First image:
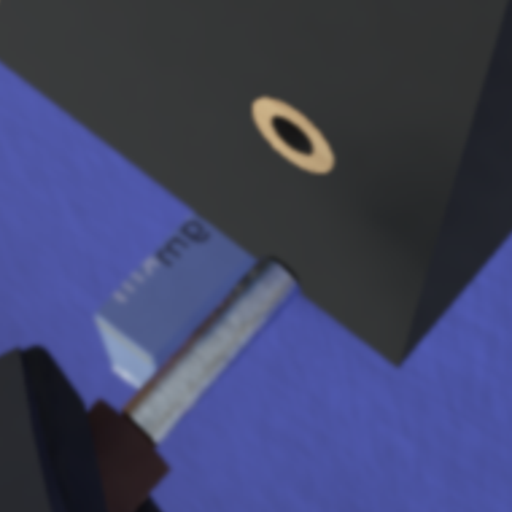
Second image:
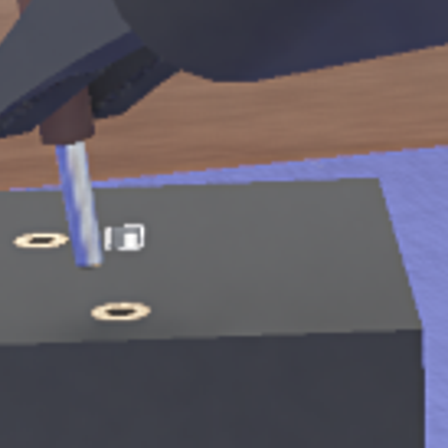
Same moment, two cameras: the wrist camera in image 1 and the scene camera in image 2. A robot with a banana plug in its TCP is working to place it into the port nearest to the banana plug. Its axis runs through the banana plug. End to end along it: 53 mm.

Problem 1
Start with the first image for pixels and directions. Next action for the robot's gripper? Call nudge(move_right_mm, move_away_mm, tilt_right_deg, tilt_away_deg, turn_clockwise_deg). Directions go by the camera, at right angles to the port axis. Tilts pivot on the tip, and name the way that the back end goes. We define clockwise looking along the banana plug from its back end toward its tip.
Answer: nudge(-6.7, -2.1, 0, -7, 0)
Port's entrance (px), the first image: (292, 135)
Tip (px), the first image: (285, 269)
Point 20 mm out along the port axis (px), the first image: (133, 302)
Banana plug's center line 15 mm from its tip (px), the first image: (160, 405)
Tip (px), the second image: (90, 266)
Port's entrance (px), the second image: (120, 312)
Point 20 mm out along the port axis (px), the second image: (114, 172)
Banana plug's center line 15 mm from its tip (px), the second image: (72, 159)
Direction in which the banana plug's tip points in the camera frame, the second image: [0.16, 0.96, 0.24]
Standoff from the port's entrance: 8.4 mm
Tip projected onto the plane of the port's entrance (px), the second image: (93, 325)
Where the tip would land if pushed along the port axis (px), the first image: (348, 199)

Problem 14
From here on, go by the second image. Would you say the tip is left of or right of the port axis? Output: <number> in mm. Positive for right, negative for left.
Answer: -4.0

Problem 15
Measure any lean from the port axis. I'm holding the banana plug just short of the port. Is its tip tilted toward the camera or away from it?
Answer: Toward the camera.
